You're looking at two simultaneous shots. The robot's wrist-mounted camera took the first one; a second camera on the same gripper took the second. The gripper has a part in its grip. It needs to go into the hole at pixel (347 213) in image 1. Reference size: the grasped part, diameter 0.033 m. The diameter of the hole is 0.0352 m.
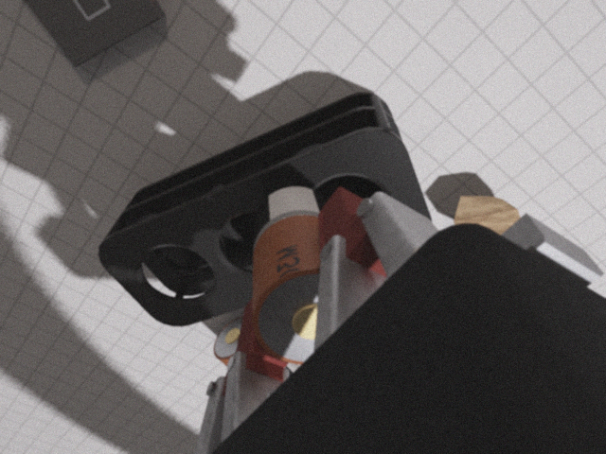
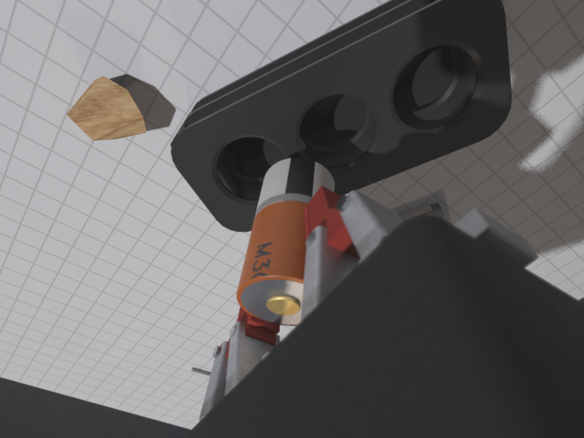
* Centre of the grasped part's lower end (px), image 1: (294, 224)
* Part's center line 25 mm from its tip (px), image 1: (300, 255)
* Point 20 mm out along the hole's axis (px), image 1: (351, 242)
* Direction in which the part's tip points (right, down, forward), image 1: [-0.10, -0.43, 0.90]
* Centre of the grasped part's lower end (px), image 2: (299, 186)
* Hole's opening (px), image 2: (252, 172)
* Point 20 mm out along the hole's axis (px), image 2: (249, 195)
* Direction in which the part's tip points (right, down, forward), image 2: [0.10, -0.72, 0.68]
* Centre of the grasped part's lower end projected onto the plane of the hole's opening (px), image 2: (298, 174)
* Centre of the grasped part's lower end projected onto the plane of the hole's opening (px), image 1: (295, 210)

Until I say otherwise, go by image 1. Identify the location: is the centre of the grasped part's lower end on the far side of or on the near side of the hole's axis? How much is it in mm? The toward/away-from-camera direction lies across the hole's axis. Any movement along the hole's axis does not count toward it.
3 mm to the near side

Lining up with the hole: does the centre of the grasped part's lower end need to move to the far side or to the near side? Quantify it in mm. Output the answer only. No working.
3 mm to the far side

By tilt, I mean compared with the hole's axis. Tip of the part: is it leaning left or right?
Left.

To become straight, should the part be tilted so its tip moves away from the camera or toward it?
It should be tilted so its tip moves toward the camera.

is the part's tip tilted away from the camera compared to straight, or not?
yes

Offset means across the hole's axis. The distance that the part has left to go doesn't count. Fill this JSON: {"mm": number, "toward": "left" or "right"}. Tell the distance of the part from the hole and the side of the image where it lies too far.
{"mm": 22, "toward": "left"}

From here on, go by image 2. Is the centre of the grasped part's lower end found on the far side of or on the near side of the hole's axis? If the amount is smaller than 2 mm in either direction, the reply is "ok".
ok
